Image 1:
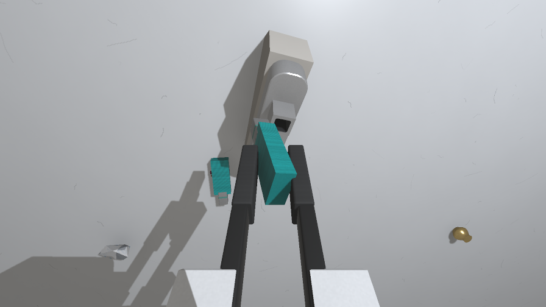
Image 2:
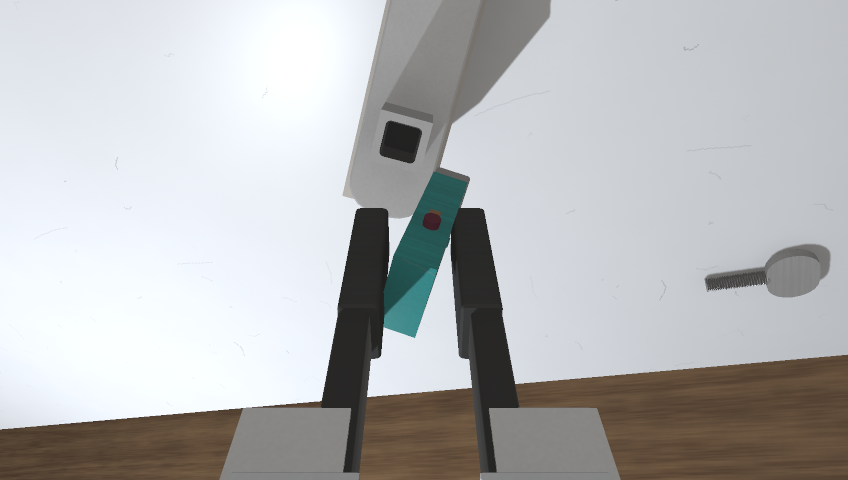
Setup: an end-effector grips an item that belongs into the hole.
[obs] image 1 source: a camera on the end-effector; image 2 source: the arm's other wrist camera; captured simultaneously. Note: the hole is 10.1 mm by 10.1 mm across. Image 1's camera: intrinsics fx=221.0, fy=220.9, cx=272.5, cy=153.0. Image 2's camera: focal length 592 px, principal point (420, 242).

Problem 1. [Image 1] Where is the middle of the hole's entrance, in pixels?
(281, 125)
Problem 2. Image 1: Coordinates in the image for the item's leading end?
(259, 125)
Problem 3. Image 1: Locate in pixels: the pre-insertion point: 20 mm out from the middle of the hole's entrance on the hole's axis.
(282, 147)
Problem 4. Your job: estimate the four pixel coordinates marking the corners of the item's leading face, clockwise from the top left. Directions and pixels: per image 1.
(253, 117), (268, 119), (264, 132), (250, 131)
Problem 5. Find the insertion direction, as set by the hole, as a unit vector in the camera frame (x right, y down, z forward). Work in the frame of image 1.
[-0.02, -0.74, 0.67]
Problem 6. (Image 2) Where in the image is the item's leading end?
(449, 186)
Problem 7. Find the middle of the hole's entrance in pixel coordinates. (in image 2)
(400, 142)
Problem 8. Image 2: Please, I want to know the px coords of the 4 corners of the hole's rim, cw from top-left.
(387, 120), (421, 129), (413, 163), (379, 154)
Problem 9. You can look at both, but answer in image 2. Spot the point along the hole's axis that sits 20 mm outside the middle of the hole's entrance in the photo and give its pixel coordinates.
(396, 157)
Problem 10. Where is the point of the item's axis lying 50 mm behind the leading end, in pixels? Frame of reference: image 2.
(409, 287)
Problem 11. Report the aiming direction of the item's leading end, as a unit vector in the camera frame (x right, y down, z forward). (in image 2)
[0.21, -0.50, 0.84]
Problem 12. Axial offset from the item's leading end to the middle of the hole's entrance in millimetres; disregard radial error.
11 mm
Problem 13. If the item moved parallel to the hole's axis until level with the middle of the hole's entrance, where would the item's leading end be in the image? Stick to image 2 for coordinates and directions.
(448, 176)
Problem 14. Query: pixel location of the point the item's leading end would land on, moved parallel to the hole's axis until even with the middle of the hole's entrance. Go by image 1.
(259, 113)
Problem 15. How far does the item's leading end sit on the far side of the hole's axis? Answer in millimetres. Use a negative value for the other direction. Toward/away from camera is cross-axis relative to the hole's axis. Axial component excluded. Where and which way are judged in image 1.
-10
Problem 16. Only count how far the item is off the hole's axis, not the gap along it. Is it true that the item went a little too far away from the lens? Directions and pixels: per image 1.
No
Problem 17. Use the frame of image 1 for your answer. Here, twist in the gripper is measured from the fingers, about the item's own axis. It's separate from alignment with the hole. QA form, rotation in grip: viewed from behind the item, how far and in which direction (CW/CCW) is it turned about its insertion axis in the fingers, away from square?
14.2° CW
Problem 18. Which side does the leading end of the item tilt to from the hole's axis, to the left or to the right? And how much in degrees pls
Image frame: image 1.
Left, 11.2°
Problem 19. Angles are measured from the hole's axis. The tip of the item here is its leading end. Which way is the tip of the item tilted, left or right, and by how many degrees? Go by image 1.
Left, 11.2 degrees
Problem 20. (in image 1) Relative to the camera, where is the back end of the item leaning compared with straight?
Toward the camera
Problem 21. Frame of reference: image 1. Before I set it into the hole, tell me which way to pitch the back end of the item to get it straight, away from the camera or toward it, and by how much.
Away from the camera by 10.2°
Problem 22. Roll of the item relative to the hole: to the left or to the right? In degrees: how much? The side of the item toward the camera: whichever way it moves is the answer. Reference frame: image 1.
Right, 0.6°
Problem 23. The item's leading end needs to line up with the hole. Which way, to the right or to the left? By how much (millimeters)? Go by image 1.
Right, 14 mm
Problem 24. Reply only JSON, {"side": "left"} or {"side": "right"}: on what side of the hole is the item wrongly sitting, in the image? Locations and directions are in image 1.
{"side": "left"}
